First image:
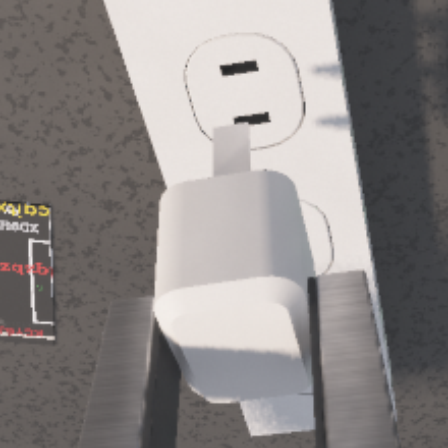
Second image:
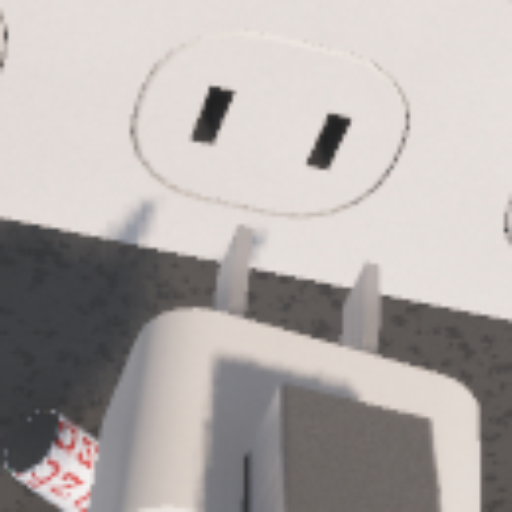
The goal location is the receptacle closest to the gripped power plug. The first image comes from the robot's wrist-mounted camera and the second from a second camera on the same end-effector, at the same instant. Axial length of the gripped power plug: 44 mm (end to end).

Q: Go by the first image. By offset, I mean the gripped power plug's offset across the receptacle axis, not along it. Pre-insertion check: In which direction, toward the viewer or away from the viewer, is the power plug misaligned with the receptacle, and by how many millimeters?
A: Toward the viewer, 1.3 mm
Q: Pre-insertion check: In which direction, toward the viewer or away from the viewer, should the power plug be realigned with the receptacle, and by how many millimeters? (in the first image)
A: Away from the viewer, 1.3 mm
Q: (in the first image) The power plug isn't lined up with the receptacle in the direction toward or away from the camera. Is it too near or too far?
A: Too near
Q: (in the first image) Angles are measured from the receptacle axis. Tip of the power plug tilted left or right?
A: Left
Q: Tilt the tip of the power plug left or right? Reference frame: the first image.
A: Right
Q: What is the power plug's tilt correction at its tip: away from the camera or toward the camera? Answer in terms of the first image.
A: The tip needs 6° away from the camera.
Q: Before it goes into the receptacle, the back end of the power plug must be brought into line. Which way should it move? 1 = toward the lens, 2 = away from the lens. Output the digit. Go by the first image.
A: 1
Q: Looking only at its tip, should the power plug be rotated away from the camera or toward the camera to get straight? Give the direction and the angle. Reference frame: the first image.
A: Away from the camera, 6°
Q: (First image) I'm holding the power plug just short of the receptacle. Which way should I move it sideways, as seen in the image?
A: Right.
